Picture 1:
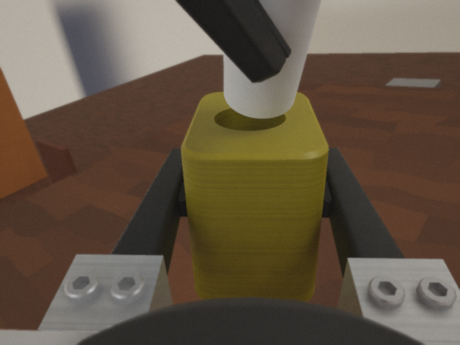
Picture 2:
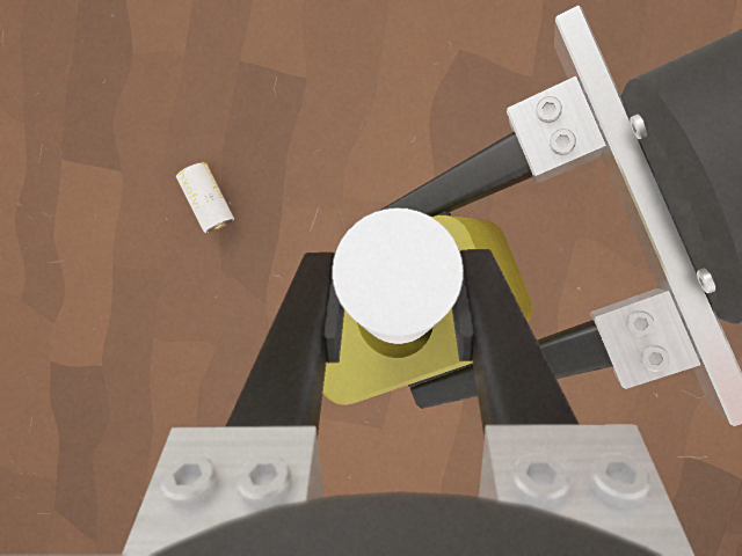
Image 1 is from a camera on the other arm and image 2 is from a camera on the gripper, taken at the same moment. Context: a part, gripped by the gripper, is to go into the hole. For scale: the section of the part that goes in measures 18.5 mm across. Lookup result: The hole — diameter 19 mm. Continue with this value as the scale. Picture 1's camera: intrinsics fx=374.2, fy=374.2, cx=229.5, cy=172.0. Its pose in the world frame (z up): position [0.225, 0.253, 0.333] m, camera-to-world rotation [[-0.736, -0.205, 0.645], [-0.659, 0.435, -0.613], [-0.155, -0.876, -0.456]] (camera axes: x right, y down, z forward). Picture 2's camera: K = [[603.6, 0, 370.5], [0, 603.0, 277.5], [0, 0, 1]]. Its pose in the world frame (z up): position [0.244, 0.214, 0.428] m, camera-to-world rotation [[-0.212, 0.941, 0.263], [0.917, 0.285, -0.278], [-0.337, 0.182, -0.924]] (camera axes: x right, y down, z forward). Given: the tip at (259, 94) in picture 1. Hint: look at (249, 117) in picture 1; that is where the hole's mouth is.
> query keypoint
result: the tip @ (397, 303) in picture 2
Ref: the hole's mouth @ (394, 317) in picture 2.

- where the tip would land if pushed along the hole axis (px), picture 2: (409, 299)
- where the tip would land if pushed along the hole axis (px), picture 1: (259, 124)
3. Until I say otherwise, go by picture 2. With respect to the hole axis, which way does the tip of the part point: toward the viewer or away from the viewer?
away
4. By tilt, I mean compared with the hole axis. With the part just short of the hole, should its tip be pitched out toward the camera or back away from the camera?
Out toward the camera
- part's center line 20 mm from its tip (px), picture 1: (269, 15)
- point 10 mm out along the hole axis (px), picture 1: (249, 79)
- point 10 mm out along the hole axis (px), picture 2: (378, 323)
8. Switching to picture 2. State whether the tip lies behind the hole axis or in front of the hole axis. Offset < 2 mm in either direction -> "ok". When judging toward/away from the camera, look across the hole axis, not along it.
in front
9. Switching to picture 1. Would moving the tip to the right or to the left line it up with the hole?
left
